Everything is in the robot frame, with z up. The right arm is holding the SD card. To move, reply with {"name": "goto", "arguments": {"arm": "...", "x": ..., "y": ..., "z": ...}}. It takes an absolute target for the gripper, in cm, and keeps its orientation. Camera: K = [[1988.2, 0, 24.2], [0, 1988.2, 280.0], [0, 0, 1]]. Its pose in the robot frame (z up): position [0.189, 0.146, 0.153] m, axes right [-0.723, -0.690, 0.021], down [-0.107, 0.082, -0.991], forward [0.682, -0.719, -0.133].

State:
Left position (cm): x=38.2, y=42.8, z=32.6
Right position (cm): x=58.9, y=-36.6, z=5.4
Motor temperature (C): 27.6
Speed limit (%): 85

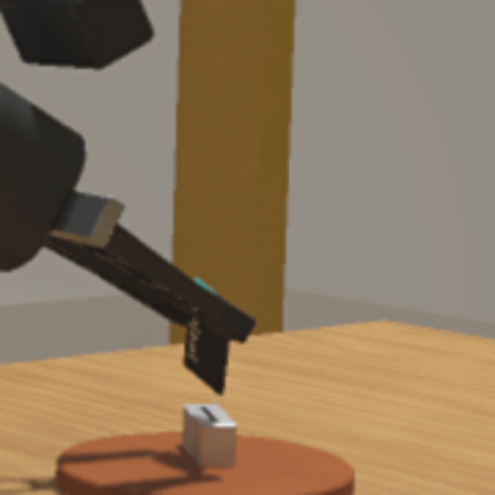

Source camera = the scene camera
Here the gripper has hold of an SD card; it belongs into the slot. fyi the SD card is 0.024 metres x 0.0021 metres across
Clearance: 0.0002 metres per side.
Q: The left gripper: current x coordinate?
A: 38.2

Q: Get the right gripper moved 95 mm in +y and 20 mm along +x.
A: {"name": "goto", "arguments": {"arm": "right", "x": 60.9, "y": -27.1, "z": 5.4}}
